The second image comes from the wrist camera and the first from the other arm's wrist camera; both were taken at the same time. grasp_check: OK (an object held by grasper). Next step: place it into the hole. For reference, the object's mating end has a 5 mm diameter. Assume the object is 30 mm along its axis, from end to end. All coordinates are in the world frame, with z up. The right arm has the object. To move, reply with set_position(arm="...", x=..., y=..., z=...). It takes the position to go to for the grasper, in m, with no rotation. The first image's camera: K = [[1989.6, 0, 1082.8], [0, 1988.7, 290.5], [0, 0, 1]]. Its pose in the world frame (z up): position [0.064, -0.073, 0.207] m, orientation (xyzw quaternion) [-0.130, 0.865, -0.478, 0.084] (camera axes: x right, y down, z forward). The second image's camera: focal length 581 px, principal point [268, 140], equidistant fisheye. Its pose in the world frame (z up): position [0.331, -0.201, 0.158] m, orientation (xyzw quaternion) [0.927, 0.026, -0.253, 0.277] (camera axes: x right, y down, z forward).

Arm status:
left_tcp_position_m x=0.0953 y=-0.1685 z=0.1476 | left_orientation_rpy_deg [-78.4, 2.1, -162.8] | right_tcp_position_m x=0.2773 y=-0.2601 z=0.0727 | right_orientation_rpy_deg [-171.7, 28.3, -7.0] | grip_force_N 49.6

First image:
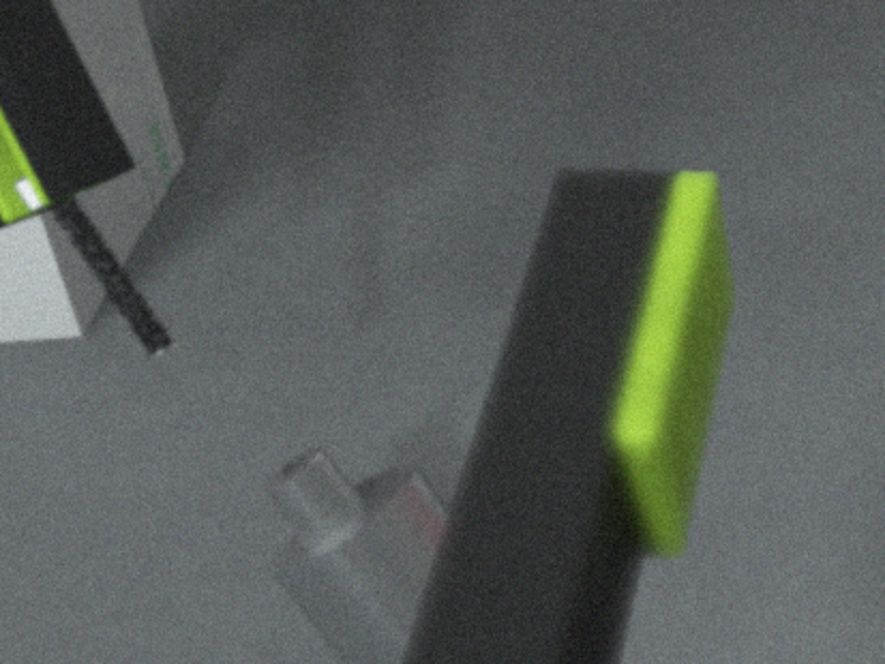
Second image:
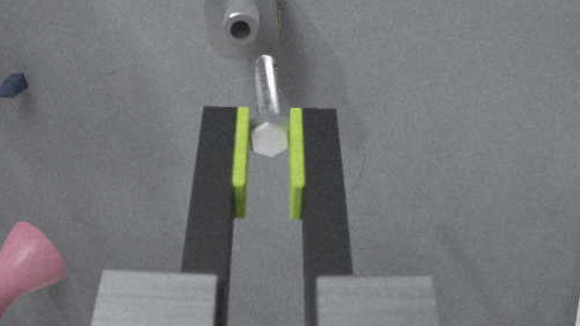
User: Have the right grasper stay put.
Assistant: set_position(arm="right", x=0.2773, y=-0.2601, z=0.0727)

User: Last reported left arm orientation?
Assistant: [-78.4, 2.1, -162.8]
